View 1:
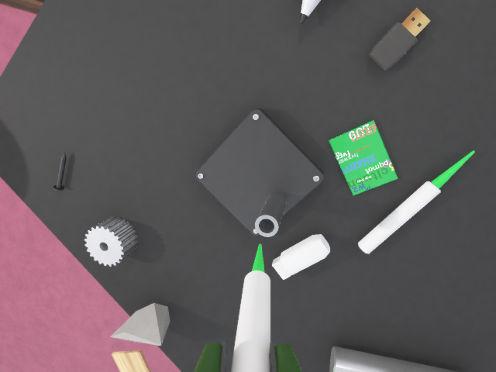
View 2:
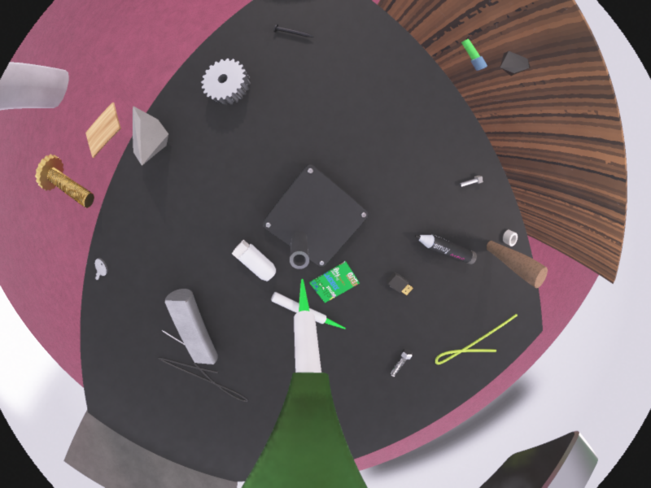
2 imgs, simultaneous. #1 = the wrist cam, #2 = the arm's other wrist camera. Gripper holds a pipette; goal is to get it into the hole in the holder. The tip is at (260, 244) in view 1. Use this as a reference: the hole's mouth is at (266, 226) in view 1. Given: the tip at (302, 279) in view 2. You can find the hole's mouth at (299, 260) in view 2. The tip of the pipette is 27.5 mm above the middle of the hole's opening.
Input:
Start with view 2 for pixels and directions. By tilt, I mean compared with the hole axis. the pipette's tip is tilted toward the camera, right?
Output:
yes
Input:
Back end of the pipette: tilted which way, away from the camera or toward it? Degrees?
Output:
Away from the camera, 9°
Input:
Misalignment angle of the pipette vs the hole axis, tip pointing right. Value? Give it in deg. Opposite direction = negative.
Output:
-1
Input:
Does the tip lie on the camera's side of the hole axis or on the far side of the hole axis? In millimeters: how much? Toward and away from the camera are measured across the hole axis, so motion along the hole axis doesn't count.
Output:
Far side, 1.2 mm
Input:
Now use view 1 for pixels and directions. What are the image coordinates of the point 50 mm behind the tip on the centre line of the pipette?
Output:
(255, 310)
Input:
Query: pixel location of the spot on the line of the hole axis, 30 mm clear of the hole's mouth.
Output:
(256, 249)
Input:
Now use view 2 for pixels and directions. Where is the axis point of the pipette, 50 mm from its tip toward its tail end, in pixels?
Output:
(306, 343)
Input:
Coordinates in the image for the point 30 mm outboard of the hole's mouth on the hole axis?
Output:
(299, 280)
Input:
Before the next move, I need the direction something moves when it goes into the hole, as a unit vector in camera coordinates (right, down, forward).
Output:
[-0.11, -0.36, 0.93]
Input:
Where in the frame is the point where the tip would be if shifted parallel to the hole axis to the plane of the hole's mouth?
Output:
(301, 261)
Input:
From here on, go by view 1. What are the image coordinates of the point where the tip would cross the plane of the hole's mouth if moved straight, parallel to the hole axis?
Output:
(268, 224)
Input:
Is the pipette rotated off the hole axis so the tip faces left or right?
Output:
Left
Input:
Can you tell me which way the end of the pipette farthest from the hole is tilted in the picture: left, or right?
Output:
Right
